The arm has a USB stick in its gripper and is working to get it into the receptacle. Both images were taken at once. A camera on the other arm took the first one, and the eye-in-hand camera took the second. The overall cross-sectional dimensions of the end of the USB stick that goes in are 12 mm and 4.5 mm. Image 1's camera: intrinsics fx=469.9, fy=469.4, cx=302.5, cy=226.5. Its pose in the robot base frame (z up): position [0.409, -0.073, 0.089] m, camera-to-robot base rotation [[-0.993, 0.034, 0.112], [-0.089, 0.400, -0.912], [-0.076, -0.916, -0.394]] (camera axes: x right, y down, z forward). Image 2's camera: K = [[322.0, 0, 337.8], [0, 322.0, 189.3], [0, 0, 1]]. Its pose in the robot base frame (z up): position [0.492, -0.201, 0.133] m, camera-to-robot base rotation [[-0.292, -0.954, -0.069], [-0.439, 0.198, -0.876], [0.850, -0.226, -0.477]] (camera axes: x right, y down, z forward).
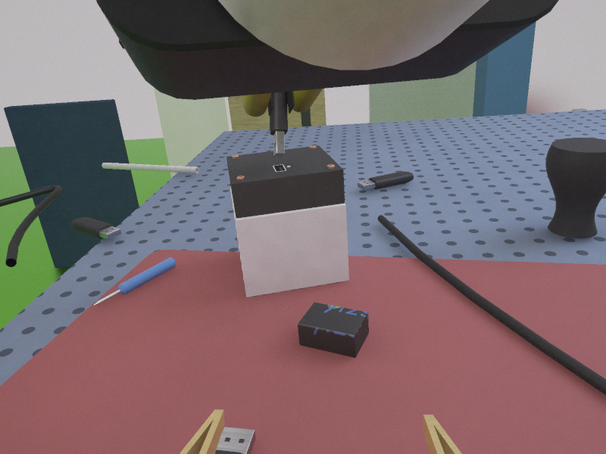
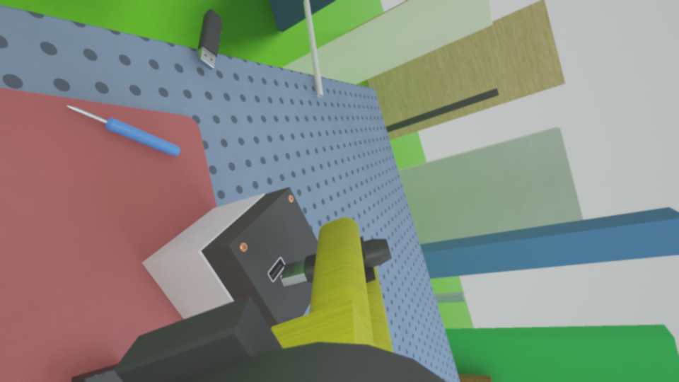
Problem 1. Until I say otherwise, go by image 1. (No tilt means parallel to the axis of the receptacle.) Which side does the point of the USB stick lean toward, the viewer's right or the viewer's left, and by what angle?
The viewer's left, 5°
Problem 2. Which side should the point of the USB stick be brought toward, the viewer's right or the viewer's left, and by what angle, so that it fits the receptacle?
The viewer's right, 5°
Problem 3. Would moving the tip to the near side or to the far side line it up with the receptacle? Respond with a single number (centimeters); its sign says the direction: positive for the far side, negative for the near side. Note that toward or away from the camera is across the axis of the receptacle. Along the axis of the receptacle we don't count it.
+0.6
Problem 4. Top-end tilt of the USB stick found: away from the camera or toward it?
The top end is tilted 23° away from the camera.
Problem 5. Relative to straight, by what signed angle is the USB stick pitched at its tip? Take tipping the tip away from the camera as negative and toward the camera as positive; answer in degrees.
+23°
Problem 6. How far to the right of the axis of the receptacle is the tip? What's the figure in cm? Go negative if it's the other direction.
+0.1
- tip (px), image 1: (279, 155)
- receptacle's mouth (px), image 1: (279, 168)
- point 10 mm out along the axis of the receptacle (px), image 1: (277, 150)
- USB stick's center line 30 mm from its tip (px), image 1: (278, 99)
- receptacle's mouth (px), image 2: (276, 269)
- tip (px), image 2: (283, 275)
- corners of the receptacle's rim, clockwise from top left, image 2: (280, 257), (284, 265), (272, 281), (268, 273)
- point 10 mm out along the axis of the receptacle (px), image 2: (291, 267)
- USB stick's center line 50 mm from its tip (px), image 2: (383, 249)
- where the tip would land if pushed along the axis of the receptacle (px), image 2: (270, 277)
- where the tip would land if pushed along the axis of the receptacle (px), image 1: (280, 171)
